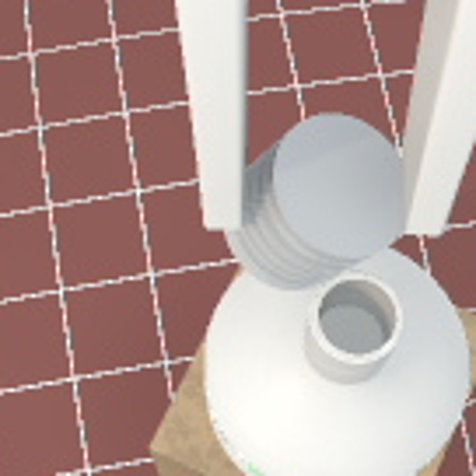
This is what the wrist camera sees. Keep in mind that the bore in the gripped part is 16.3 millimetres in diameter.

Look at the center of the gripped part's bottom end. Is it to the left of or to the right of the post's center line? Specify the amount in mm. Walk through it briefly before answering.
Lower end at (286, 224), post at (357, 316)
Gap along the axis ≈ 8.7 mm
Pushed straight on, it lands at (283, 243)
Its miss has a component of 90.6 px to the left
Scale that way ≈ 6.35 px/mm
Offset = 90.6 / 6.35 = 14.3 mm
So: left, 14.3 mm

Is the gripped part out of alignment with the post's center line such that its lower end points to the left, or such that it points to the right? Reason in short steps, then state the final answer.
Lower end at (286, 224)
10 mm back along its center line: (314, 204)
If it were straight, that would be at (290, 199)
The difference has a component of 24.3 px to the right
At about 6.98 px/mm, that's 24.3 / 6.98 = 3.5 mm
Its upper end leans asin(3.5 / 10) = 20° that way, so its lower end points to the left
So: left

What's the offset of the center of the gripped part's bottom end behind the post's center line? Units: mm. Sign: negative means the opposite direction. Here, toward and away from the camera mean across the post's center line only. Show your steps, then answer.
Lower end at (286, 224), post at (357, 316)
Gap along the axis ≈ 8.7 mm
Pushed straight on, it lands at (283, 243)
Its miss has a component of 50.6 px away from the viewer
Scale that way ≈ 5.99 px/mm
Offset = 50.6 / 5.99 = 8.4 mm
So: 8.4
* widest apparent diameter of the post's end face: 96 px
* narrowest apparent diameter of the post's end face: 90 px
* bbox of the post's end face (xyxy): [309, 271, 404, 363]
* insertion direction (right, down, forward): [-0.07, 0.20, 0.98]
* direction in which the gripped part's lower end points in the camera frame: [-0.41, 0.13, 0.90]
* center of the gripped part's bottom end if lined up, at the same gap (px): (364, 300)
